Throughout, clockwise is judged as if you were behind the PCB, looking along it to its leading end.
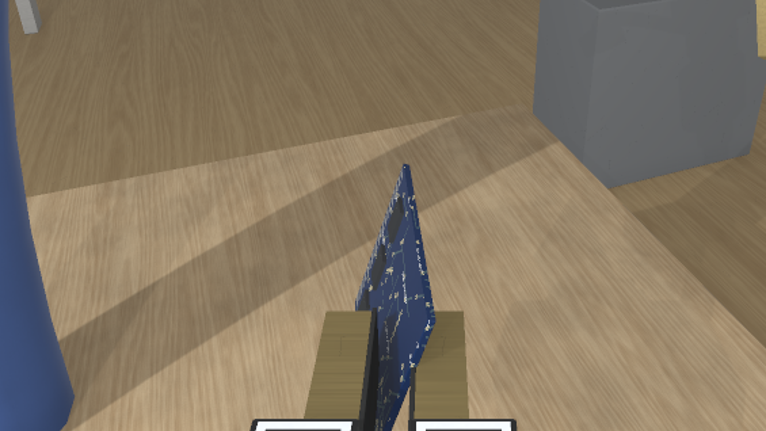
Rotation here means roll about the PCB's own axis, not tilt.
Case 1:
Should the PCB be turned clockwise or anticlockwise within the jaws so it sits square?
Anticlockwise
